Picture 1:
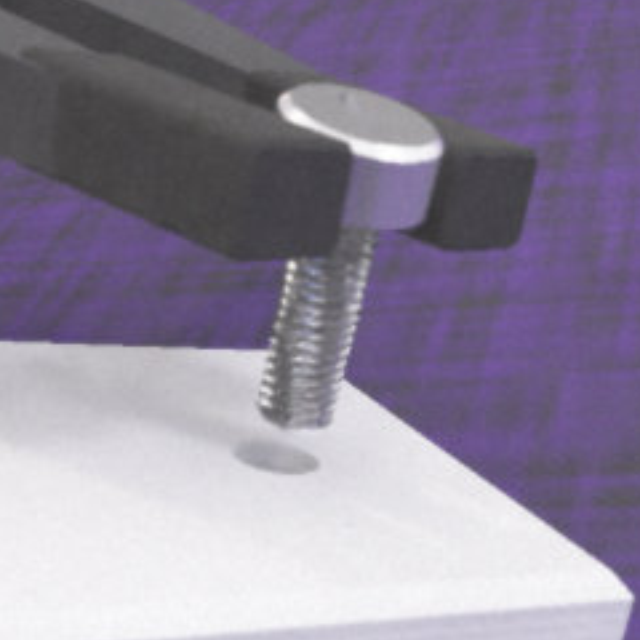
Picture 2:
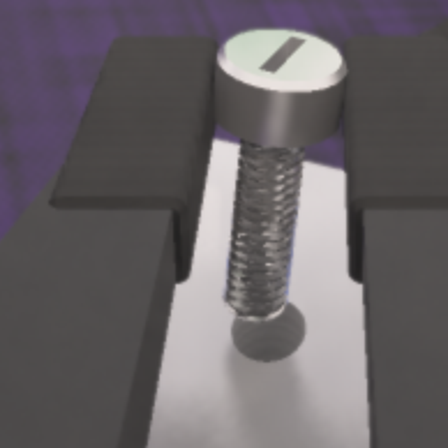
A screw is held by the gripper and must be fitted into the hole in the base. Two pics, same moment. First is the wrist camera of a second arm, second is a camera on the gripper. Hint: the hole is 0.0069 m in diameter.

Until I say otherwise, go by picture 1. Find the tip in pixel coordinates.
[293, 415]
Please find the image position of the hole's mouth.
[275, 457]
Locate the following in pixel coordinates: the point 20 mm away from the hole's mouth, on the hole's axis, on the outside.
[319, 194]
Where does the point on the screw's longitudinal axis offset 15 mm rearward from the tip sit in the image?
[336, 233]
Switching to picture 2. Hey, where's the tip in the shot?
[254, 300]
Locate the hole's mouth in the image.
[268, 328]
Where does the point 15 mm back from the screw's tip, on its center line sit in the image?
[272, 146]
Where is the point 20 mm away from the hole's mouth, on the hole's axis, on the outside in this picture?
[264, 146]
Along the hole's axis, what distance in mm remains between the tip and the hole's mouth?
3 mm
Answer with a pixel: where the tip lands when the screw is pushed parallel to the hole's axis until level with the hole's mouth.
[255, 328]
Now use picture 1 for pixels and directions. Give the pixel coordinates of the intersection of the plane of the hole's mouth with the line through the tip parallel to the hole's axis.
[286, 455]
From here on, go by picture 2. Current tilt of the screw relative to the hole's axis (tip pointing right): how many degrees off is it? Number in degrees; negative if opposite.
-7.4
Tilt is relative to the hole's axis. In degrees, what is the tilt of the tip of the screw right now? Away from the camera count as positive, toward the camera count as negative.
-8.9°
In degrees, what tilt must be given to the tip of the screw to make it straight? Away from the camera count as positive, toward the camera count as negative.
+8.9°
